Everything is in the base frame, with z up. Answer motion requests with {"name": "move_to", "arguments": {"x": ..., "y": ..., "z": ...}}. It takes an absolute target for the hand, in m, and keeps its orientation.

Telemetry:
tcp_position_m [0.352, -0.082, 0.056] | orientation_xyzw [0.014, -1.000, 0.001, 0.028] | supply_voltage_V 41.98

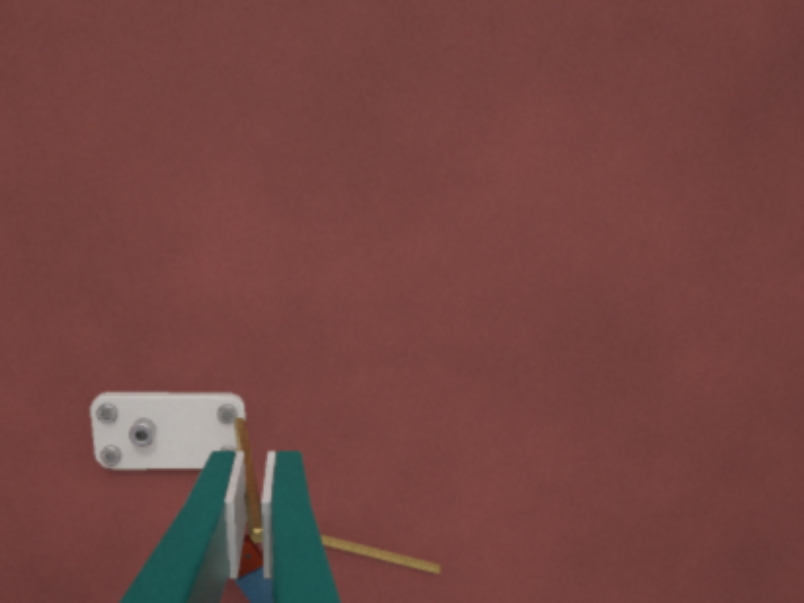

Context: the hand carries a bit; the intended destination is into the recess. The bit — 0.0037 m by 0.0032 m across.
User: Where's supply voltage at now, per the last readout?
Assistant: 41.98 V
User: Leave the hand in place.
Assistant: {"name": "move_to", "arguments": {"x": 0.352, "y": -0.082, "z": 0.056}}
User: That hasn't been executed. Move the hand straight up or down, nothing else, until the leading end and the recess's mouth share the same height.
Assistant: {"name": "move_to", "arguments": {"x": 0.352, "y": -0.082, "z": 0.055}}
